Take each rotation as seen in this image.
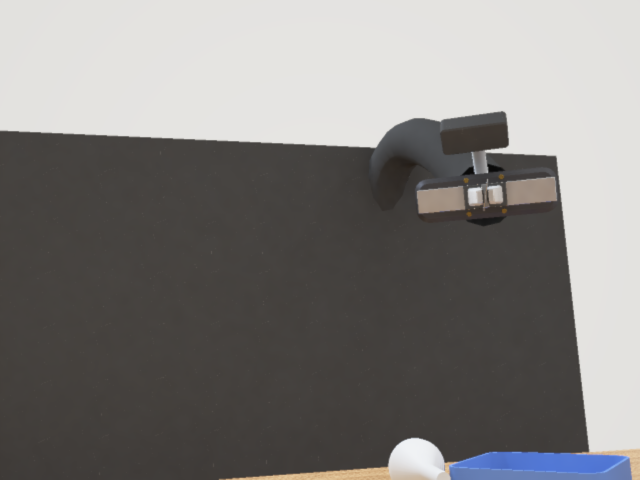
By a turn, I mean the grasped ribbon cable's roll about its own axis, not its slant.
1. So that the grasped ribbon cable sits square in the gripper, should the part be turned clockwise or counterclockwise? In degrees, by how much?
Counterclockwise, 12°
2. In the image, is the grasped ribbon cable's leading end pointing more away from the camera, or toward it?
Toward
